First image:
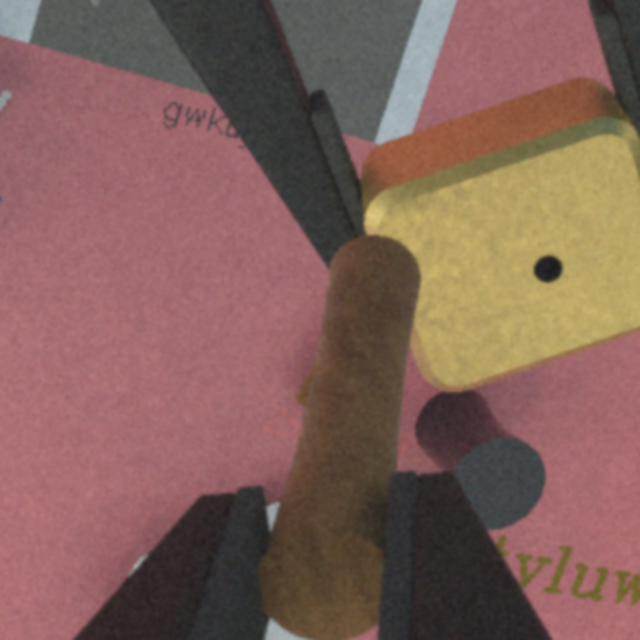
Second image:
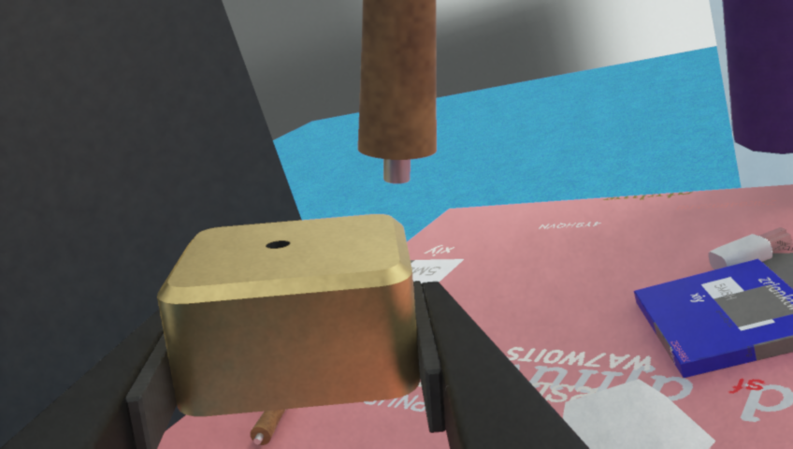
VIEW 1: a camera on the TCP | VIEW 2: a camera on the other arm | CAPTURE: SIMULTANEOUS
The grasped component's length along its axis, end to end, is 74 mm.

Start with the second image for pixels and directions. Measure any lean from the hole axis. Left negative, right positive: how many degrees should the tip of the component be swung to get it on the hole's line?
5°
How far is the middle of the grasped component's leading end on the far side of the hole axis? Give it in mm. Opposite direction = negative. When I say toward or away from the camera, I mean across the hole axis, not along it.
-15.5
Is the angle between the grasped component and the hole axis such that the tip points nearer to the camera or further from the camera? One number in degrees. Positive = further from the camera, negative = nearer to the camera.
3
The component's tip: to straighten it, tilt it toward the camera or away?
Toward, by 3°.
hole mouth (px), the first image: (548, 269)
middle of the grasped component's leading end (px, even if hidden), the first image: (377, 264)
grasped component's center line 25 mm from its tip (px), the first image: (364, 345)
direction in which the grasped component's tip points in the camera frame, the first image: [-0.04, -0.39, 0.92]
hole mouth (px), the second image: (278, 244)
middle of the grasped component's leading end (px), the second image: (396, 179)
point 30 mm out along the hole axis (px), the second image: (255, 67)
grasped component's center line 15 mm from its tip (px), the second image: (398, 78)
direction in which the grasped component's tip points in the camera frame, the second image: [-0.01, 0.94, 0.35]
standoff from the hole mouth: 13.3 mm
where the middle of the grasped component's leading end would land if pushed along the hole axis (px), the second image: (402, 263)
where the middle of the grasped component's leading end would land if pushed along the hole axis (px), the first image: (373, 226)
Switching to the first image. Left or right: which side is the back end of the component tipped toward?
Left
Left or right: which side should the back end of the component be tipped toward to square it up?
Right
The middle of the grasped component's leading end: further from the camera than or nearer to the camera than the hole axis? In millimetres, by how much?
12.1 mm nearer
